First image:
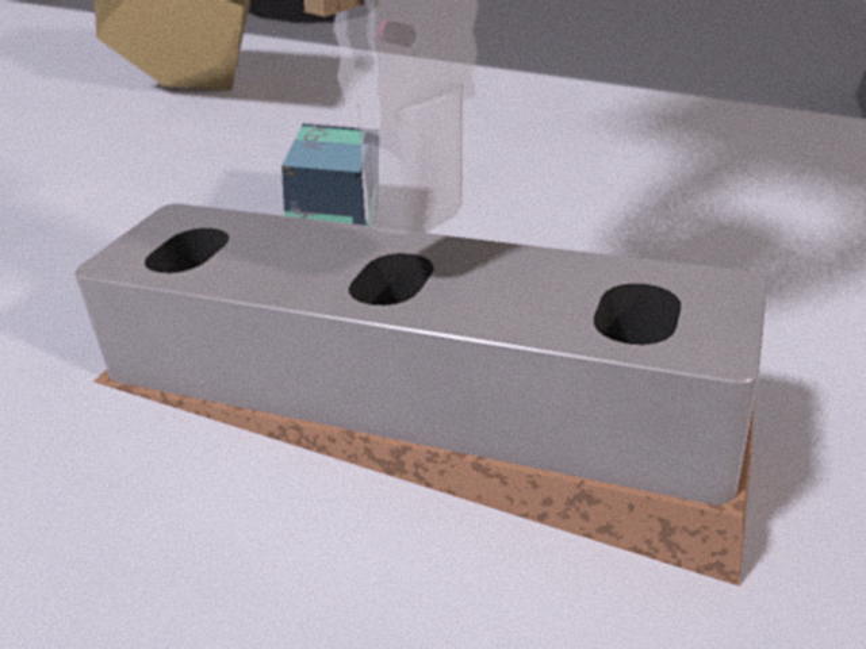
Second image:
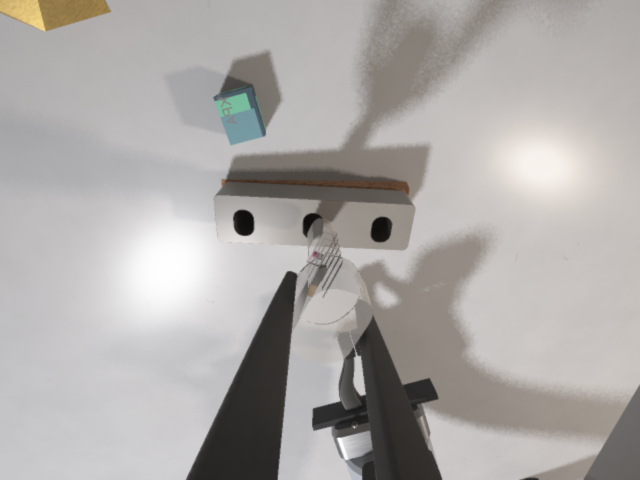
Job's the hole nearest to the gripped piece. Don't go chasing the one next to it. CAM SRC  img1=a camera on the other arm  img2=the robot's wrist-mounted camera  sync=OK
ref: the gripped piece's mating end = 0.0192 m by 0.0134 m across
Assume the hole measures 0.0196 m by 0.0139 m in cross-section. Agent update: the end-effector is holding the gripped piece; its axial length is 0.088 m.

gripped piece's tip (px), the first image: (414, 214)
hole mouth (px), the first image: (391, 278)
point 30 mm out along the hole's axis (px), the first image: (376, 125)
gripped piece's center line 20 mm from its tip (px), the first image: (411, 107)
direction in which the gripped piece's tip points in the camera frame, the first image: [0.02, 0.82, 0.57]
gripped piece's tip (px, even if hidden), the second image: (319, 231)
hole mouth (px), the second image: (312, 226)
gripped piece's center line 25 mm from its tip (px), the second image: (321, 251)
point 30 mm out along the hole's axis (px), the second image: (312, 248)
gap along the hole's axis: 1.25 cm
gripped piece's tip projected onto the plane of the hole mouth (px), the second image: (319, 222)
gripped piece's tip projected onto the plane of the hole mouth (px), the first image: (419, 273)
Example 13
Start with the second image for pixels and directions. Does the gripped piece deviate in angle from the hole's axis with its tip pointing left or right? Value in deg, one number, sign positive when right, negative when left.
-3
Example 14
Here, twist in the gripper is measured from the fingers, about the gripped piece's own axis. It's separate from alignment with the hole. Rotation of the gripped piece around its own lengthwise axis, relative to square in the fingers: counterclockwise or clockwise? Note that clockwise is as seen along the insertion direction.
counterclockwise
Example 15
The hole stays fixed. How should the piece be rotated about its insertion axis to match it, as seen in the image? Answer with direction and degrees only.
counterclockwise 21 degrees
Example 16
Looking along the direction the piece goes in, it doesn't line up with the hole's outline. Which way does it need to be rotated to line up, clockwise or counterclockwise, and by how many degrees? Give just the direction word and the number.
counterclockwise 21
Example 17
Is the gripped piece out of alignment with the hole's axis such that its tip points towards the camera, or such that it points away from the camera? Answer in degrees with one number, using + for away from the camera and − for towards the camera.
0
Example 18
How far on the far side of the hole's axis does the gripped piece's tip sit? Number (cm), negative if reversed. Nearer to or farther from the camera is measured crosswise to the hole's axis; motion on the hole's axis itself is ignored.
-0.28
